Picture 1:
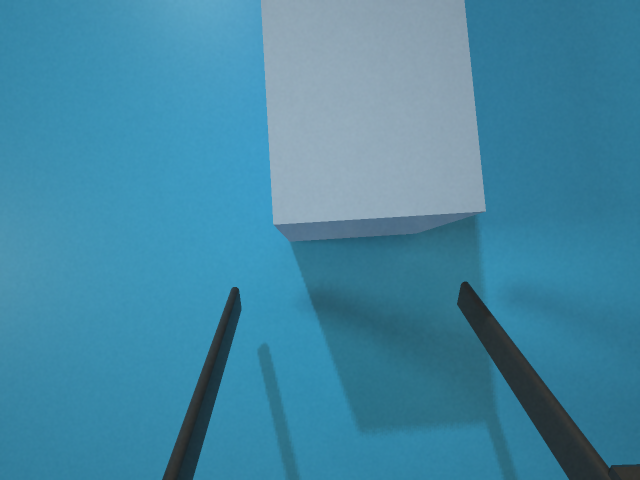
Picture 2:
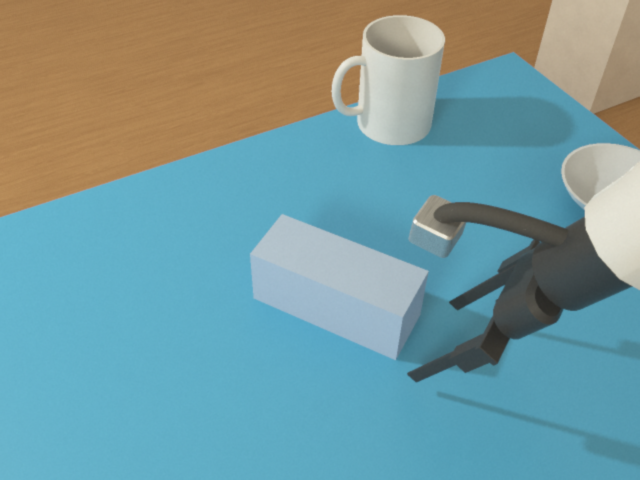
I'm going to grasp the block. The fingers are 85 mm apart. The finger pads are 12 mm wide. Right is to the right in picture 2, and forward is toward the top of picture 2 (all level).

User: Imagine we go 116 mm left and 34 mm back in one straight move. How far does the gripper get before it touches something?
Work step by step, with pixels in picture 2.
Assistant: Path of the gripper's tip: [433, 340] to [300, 372]
Height above the table: 17 mm to 17 mm
After 30 mm, a finger hits the block at [418, 308].
Answer: About 30 mm
